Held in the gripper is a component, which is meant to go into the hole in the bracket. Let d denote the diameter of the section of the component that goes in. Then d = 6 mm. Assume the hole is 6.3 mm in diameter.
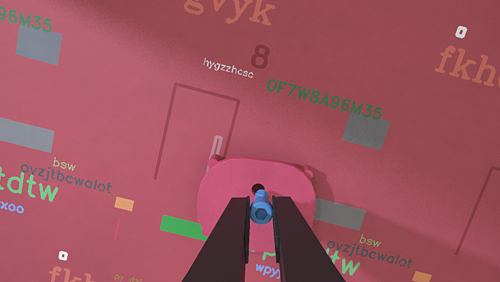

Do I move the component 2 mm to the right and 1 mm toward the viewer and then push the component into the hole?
No. That move goes the wrong way. Tilt the component's tail end 5.2° away from the viewer, pivoting on its tip. Move the component 2 mm to the left and 1 mm toward the viewer. Then push it straight in.
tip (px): (261,195)
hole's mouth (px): (258,189)
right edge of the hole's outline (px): (264,189)
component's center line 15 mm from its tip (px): (261,206)
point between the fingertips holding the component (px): (261,206)
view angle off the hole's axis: 21.6°
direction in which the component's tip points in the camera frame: [0.02, -0.11, 0.99]
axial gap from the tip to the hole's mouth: 5 mm
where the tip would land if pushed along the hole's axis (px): (261,191)
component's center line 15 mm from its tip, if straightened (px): (261,209)
